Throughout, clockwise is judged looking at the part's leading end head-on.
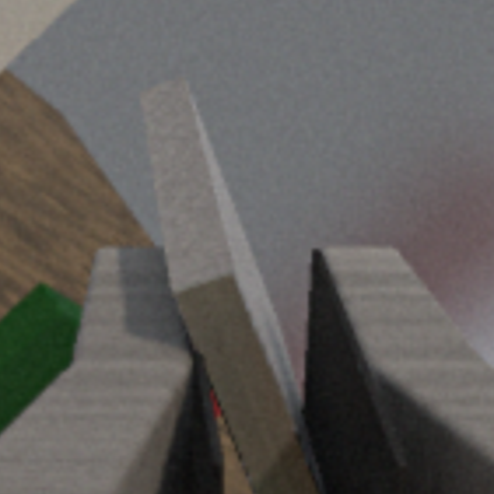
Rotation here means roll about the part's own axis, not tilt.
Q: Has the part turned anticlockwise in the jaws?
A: No
